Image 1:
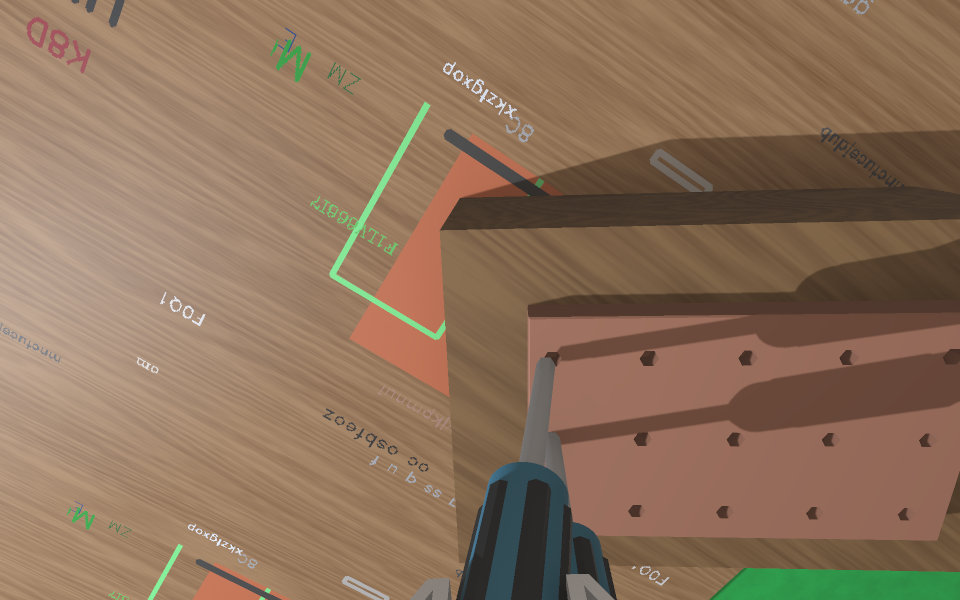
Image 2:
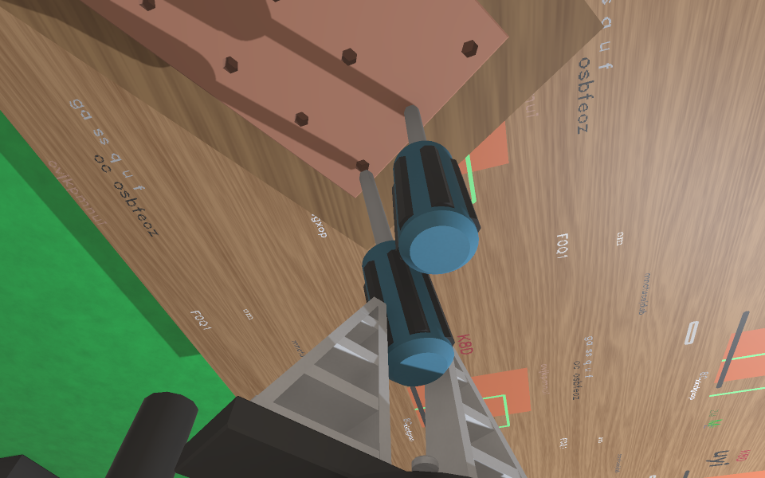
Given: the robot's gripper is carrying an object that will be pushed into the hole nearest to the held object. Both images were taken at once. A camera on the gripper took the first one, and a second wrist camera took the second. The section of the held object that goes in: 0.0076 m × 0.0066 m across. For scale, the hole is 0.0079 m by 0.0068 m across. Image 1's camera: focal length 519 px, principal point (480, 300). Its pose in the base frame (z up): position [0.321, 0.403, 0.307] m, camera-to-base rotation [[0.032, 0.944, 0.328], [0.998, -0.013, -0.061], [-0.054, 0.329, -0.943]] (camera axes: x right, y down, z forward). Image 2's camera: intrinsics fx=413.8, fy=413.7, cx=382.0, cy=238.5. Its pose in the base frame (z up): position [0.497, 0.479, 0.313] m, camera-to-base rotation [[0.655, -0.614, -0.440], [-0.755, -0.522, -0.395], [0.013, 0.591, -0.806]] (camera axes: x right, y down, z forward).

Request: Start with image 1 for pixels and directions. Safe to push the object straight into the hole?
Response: No. Tilt the object's rear end 8.5 degrees right and 3.4 degrees toward the camera, pivoting on its tip. Move the object 2.9 mm right and 1.3 mm away from the camera. Then guide it straight in.
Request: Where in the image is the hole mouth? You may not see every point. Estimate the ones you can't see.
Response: (552, 359)
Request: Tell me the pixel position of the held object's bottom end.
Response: (545, 364)
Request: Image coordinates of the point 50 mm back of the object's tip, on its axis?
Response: (534, 444)
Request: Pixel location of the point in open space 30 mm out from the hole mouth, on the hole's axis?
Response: (558, 395)
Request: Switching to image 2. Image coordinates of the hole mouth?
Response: (362, 166)
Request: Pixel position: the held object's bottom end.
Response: (365, 175)
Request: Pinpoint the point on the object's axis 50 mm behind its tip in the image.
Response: (381, 231)
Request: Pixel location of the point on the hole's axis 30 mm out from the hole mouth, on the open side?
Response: (360, 194)
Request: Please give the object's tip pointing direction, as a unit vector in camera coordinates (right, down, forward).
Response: [-0.17, -0.61, 0.78]
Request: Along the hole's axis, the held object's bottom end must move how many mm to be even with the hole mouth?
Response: 6.0 mm
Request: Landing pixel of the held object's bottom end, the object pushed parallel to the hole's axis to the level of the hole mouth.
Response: (365, 170)
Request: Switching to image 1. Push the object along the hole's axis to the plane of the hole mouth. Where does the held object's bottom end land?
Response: (544, 357)
